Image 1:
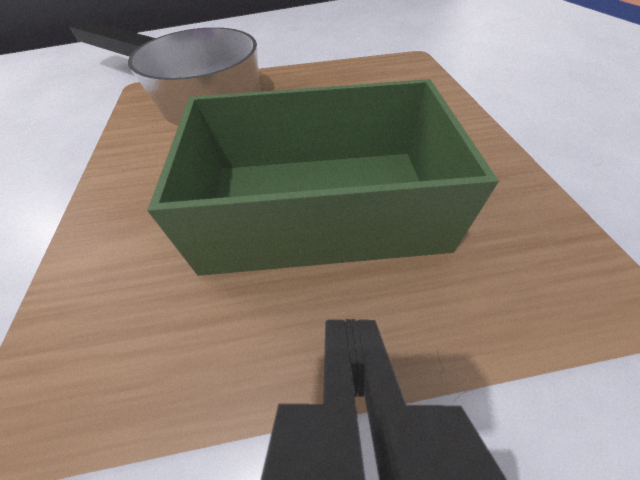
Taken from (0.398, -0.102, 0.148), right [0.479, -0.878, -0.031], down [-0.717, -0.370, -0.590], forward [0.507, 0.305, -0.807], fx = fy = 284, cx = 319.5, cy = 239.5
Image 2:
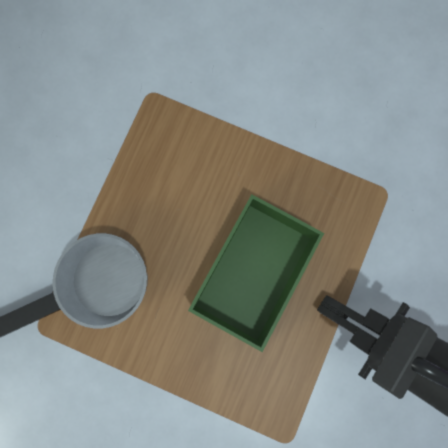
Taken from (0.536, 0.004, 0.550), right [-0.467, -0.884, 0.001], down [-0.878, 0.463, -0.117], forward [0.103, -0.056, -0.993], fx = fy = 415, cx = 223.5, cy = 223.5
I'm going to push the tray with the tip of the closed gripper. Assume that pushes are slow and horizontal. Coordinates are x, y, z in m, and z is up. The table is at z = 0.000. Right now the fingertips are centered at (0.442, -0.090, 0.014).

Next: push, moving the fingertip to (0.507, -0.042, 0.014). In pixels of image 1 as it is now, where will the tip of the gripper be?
(325, 207)

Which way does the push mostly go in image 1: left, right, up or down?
up

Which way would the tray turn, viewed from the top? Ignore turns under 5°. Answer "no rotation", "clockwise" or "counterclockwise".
no rotation

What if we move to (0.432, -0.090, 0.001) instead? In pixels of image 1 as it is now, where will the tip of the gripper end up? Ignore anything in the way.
(340, 358)

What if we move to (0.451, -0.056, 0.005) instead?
(299, 294)
